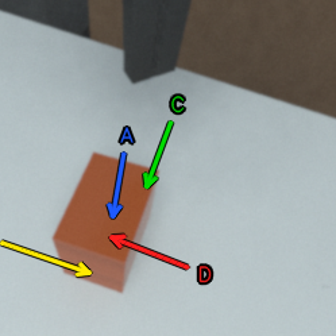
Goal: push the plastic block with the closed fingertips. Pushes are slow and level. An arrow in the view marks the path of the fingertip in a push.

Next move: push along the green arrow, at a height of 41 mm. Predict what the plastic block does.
It slides, and turns clockwise by about 10° (seen from above).

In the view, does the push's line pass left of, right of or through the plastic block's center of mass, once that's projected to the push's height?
Right of it

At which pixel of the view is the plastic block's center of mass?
(108, 225)

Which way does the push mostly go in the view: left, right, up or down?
down

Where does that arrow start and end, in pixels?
From (170, 122) to (146, 186)
